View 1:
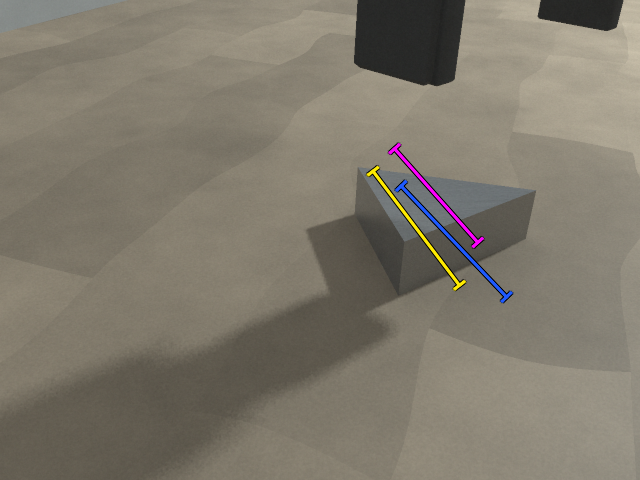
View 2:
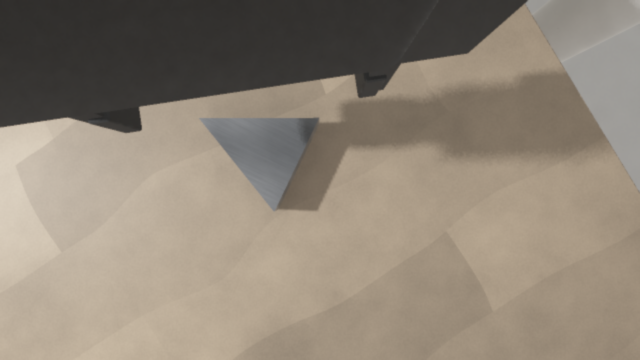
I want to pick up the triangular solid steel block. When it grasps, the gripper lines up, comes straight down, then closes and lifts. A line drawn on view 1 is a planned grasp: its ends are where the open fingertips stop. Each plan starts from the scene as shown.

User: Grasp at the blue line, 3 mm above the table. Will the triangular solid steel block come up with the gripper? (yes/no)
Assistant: yes

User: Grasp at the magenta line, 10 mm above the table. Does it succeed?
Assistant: No
